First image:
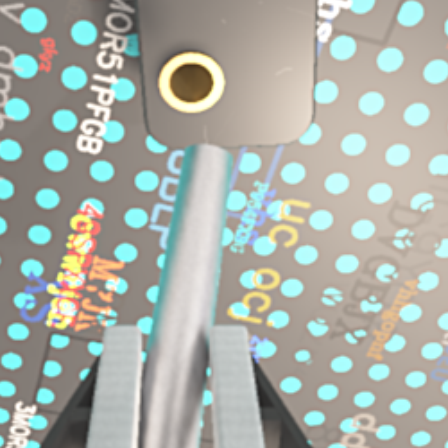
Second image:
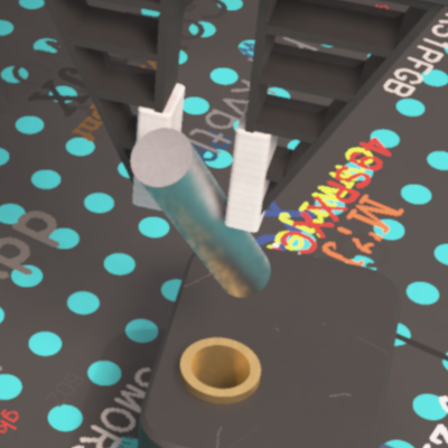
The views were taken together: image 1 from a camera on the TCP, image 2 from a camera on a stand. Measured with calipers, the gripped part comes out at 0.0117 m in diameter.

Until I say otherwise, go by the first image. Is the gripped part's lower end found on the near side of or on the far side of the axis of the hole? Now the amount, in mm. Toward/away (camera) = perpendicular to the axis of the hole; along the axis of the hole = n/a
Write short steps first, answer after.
The first image: leading end at (208, 156), hole at (191, 83)
The second image: leading end at (244, 272), hole at (220, 366)
Let g be the gap along the axis, d the offset away from the first image's camera, and s the offset to the right in the first image
s ≈ 2.7 mm
In the first image it looks 17.2 mm out along the axis: 0.44 g + 0.9 d - 0.02 s = 17.2
In the second image it looks 21.2 mm out along the axis: 0.68 g - 0.73 d - 0.05 s = 21.2
Solving: g = 34.1 mm, d = 2.5 mm
Final answer: Far side, 2.5 mm
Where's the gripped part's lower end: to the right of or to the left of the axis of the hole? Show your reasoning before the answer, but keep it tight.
Leading end at (208, 156), hole at (191, 83)
Gap along the axis ≈ 34.1 mm
Pushed straight in, it lands at (201, 90)
Its miss has a component of 8.9 px right
Scale that way ≈ 3.31 px/mm
Offset = 8.9 / 3.31 = 2.7 mm
Final answer: Right
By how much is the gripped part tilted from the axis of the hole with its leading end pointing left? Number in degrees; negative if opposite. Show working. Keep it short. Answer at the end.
Leading end at (208, 156)
30 mm back along its center line: (186, 299)
If it were straight, that would be at (219, 255)
The difference has a component of 38.2 px left
At about 5.38 px/mm, that's 38.2 / 5.38 = 7.1 mm
Its tail end leans asin(7.1 / 30) = 14° that way, so its leading end points right
Final answer: -14
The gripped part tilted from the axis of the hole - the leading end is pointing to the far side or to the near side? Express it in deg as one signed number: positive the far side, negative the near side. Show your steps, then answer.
If it were straight, the gripped part would be seen about 34° from end-on
It's seen about 65° from end-on
Its tail end leans 65 - 34 = 31° to the far side, so its leading end points to the near side
Final answer: -31
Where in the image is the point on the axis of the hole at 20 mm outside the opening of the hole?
(193, 116)
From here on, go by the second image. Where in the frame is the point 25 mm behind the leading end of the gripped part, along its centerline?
(216, 233)
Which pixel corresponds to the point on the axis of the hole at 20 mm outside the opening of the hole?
(228, 306)
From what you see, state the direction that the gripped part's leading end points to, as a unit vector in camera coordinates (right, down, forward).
[0.36, 0.33, 0.87]
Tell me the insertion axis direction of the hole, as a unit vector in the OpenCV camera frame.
[0.01, 0.73, 0.68]
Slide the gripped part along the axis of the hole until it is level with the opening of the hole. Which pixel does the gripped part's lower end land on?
(230, 377)
